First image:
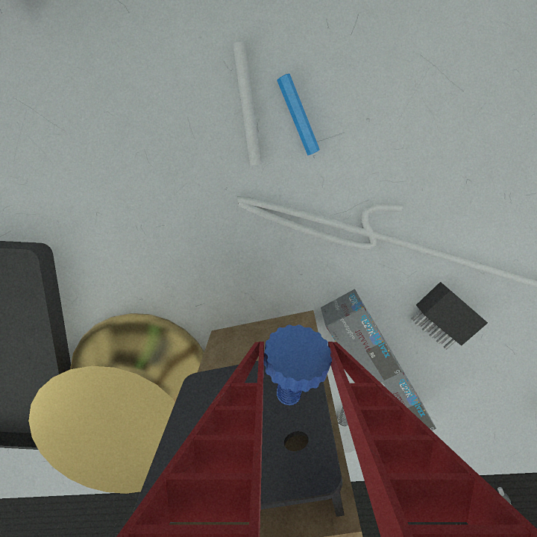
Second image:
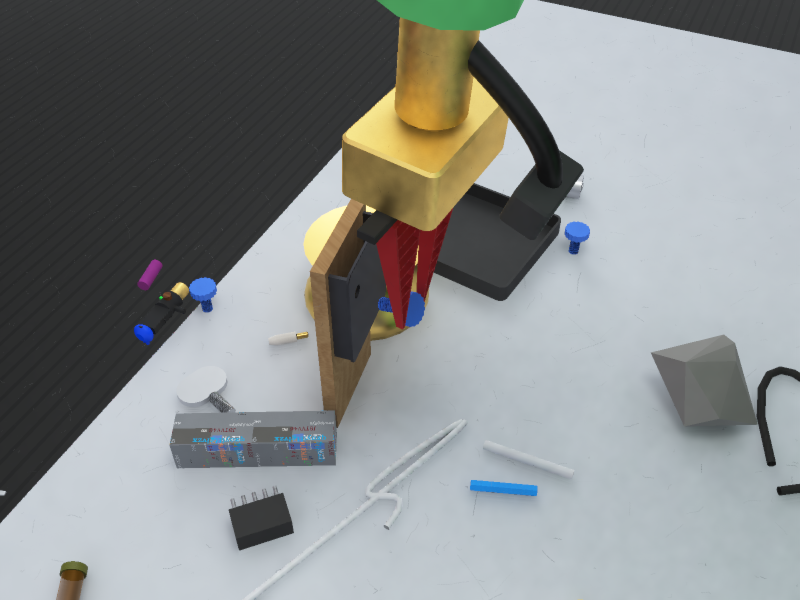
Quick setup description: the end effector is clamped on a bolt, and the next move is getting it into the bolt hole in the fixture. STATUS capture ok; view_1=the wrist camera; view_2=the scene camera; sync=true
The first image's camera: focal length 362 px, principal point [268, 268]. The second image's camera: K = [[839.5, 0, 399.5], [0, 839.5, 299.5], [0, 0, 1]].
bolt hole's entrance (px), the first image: [296, 440]
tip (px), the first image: [288, 394]
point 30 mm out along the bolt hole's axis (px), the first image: [279, 380]
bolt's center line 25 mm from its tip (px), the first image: [296, 358]
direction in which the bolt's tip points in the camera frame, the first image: [-0.09, 0.75, 0.65]
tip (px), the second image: [382, 303]
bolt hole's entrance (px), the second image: [357, 291]
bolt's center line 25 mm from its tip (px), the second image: [409, 308]
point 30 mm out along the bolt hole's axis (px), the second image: [398, 300]
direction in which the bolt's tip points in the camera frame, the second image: [-0.75, -0.14, 0.65]
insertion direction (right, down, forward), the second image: [-0.95, -0.21, 0.21]
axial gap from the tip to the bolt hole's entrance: 18.6 mm
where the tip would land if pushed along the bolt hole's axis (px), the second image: [357, 298]
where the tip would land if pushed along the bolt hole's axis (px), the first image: [297, 430]
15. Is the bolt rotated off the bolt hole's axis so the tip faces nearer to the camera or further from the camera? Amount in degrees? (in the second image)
further, 28.2°
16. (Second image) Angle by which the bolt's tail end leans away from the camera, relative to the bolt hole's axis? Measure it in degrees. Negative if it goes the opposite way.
-28.2
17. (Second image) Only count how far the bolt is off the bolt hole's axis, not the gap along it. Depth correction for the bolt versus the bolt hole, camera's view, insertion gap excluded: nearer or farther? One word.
nearer
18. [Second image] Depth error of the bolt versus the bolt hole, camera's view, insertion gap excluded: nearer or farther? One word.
farther
